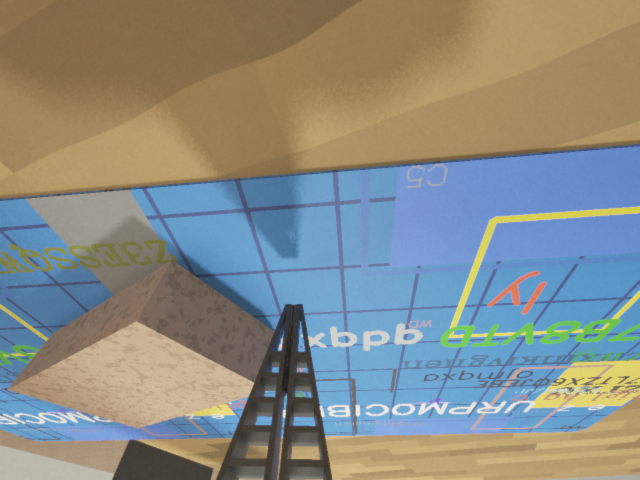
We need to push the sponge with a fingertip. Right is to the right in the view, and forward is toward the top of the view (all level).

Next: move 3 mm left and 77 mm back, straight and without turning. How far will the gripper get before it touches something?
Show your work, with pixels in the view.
Path of the gripper's tip: [294, 307] to [297, 386]
Height above the table: 17 mm to 17 mm
Nothing is in the way.
Answer: All the way

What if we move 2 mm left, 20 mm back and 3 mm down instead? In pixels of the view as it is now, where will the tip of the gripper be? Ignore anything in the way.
[293, 328]

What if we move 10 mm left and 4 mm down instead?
[271, 299]
